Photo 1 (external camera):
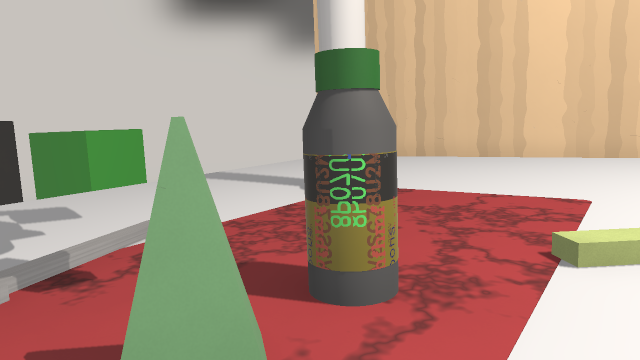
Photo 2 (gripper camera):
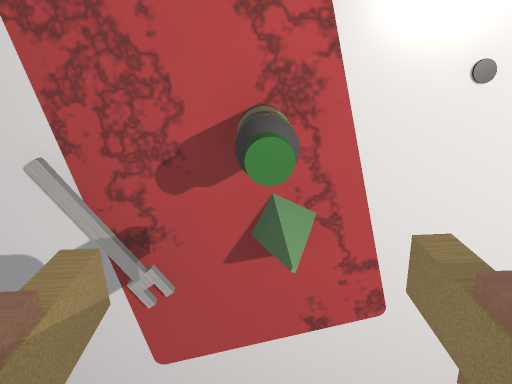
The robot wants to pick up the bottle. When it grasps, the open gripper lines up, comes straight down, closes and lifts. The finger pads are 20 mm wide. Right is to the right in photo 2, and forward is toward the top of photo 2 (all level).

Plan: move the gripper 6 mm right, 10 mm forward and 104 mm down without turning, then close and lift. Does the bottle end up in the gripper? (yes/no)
yes

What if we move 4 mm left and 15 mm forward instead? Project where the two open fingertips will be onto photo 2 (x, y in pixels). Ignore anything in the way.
(87, 230) and (400, 217)

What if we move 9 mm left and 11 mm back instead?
(82, 303) and (373, 290)
